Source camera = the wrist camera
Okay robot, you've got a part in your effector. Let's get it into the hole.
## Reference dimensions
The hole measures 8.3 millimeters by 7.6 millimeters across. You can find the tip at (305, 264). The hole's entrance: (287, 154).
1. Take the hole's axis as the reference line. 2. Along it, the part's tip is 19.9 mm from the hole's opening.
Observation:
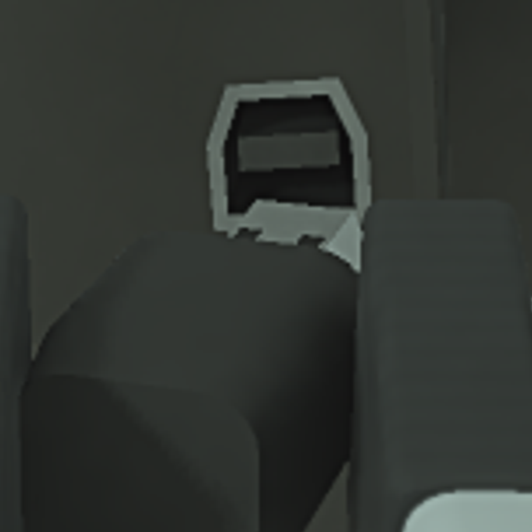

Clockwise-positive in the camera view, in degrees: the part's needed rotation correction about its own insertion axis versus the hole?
-6°

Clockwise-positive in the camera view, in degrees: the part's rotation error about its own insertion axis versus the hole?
6°

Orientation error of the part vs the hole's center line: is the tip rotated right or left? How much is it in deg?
right, 13°

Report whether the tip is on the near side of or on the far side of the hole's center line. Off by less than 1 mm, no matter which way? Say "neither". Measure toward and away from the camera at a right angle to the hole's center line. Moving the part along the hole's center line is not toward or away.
neither

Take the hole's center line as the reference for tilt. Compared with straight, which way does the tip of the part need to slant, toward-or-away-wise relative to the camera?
Away from the camera

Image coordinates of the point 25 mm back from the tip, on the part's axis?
(166, 444)

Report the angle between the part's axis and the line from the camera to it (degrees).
26°

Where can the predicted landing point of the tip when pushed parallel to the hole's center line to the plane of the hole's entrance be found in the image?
(318, 162)

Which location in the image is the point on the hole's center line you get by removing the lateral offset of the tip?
(270, 256)

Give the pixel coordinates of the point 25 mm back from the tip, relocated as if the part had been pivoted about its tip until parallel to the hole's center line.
(282, 436)

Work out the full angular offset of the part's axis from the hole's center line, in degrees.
13°
